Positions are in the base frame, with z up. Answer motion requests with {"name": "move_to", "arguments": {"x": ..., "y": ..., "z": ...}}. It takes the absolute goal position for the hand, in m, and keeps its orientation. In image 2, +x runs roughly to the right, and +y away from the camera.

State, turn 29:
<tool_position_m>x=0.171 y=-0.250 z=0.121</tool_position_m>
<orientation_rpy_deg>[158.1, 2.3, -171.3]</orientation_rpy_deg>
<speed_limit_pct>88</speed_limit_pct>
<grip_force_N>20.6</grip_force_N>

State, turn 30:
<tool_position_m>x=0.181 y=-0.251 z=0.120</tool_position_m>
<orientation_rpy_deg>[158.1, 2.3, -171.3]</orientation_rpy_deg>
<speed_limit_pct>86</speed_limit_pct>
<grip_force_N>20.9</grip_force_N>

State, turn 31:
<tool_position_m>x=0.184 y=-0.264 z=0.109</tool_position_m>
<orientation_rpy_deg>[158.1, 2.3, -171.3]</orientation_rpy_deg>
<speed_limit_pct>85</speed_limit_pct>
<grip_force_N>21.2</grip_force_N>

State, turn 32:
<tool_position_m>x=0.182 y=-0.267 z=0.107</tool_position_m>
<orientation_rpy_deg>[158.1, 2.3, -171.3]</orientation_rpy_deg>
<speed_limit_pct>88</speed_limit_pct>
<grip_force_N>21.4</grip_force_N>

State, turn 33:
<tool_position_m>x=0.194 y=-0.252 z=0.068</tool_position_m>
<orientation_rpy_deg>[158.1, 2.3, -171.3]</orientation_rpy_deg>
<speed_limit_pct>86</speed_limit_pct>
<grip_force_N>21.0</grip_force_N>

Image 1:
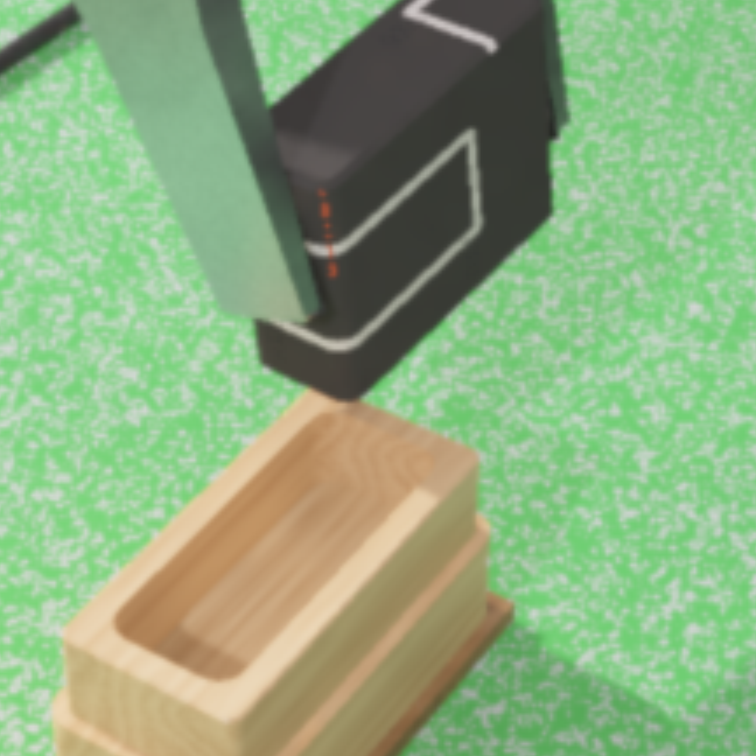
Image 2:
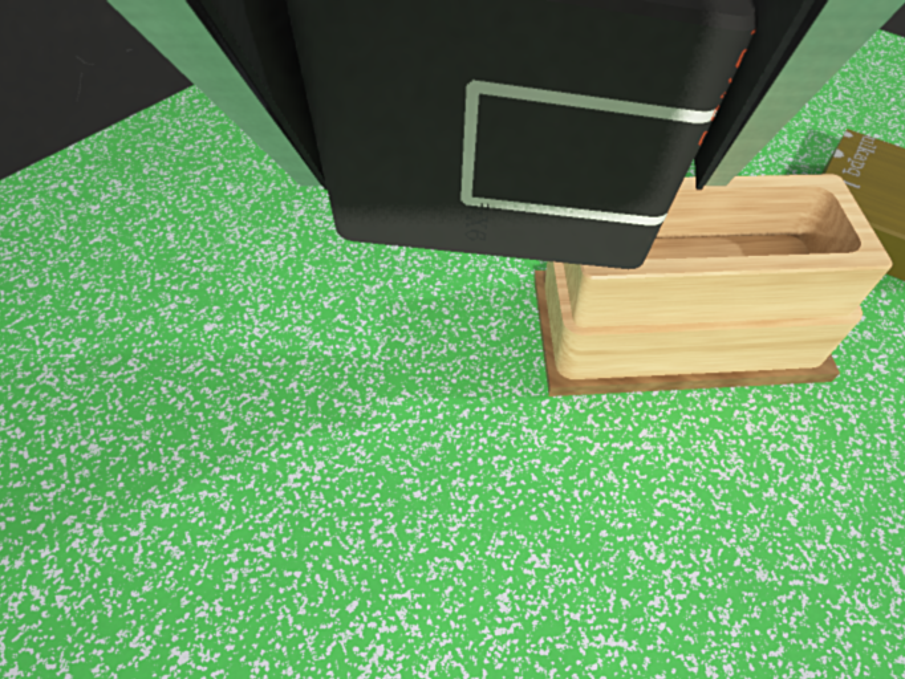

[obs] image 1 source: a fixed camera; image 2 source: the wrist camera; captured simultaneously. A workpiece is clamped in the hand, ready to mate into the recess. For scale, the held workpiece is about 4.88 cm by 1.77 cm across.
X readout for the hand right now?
0.194
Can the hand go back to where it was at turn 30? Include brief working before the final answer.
Now at x=0.194 y=-0.252 z=0.068
Move by x=-0.013 y=0.001 z=0.052
x: 0.194 - 0.013 = 0.181
y: -0.252 + 0.001 = -0.251
z: 0.068 + 0.052 = 0.120
=> {"name": "move_to", "arguments": {"x": 0.181, "y": -0.251, "z": 0.120}}
